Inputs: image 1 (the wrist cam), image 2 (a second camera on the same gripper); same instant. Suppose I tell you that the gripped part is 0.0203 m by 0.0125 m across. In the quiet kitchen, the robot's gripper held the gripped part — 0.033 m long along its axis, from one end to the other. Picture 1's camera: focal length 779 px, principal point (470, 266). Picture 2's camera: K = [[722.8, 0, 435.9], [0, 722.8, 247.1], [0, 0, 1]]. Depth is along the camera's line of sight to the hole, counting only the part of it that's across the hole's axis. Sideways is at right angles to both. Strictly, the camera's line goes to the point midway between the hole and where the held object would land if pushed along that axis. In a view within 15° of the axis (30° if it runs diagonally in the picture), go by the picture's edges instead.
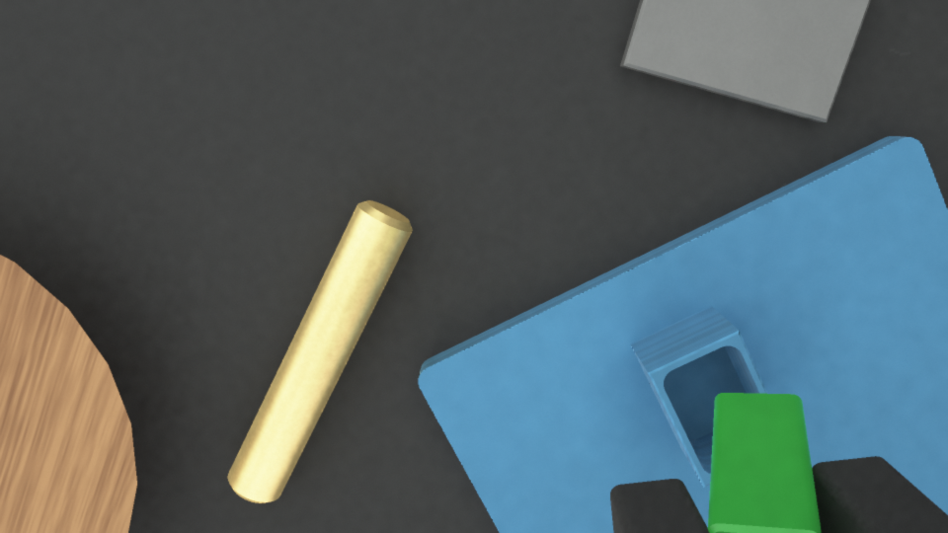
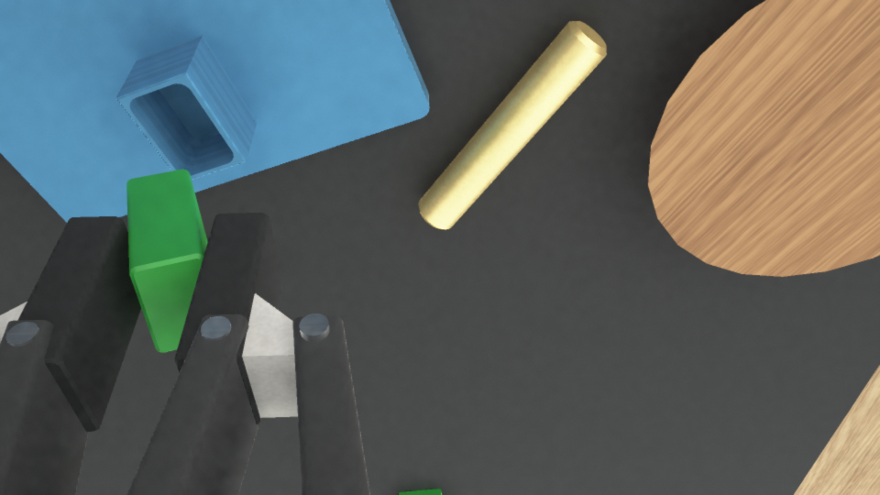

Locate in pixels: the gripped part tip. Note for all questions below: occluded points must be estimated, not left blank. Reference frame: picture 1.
(759, 448)

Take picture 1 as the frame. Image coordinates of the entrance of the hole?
(721, 411)

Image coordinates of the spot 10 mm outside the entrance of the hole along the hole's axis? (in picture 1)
(738, 433)

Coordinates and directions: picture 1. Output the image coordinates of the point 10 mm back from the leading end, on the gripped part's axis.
(760, 487)

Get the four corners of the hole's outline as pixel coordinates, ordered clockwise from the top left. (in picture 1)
(658, 376), (735, 340), (783, 445), (708, 479)

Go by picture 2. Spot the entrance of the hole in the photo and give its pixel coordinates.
(183, 132)

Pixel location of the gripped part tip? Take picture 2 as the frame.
(168, 213)

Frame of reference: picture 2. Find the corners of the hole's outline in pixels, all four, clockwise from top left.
(124, 102), (183, 80), (238, 160), (182, 178)

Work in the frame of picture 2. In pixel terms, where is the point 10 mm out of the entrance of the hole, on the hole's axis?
(173, 157)

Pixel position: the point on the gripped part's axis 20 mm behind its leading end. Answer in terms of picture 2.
(175, 266)

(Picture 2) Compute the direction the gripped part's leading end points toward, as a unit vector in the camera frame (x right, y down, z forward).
[-0.34, -0.55, 0.76]

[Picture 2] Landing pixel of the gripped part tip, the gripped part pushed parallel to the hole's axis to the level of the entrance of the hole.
(193, 147)

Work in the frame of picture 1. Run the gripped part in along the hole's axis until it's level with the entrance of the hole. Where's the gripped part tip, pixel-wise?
(713, 391)

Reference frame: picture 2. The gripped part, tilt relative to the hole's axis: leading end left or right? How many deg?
13° left

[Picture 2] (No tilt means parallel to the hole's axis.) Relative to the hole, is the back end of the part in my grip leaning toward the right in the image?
Yes

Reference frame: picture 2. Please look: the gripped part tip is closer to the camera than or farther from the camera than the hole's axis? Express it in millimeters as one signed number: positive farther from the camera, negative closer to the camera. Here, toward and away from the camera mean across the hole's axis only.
3.1

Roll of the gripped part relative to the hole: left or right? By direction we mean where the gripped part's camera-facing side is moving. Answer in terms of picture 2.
right

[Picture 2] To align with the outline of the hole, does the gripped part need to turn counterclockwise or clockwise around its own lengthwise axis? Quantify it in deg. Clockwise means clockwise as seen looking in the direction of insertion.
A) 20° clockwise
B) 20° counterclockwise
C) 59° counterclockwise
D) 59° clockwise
B

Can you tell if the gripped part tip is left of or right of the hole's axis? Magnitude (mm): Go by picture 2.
3.3 mm right

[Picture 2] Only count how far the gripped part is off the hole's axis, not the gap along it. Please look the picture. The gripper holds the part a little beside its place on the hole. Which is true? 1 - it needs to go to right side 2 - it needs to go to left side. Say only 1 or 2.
2

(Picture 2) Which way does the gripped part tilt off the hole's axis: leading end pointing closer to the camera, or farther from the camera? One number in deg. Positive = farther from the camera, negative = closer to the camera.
15
